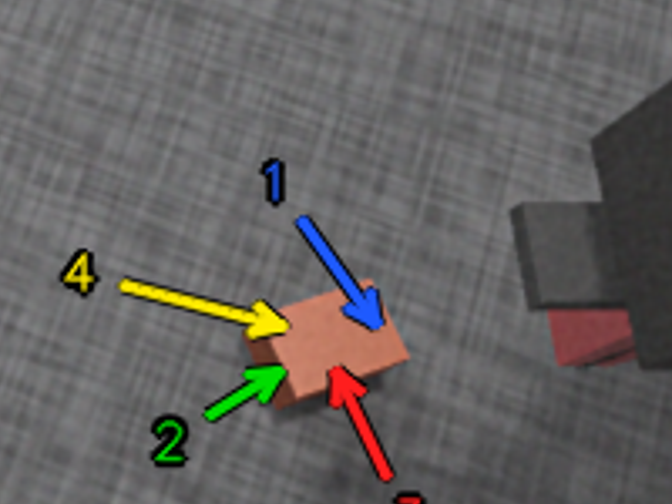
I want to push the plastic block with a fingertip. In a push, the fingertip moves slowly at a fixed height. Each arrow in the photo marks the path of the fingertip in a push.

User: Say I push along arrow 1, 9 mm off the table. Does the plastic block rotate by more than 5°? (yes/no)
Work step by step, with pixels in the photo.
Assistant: The push goes from (302, 221) to (375, 322).
In the photo, it goes mostly down.
The center of mass is at (322, 345).
The push's line passes right of the center of mass.
Pushing down, right of the center of mass, turns it clockwise.
Answer: yes
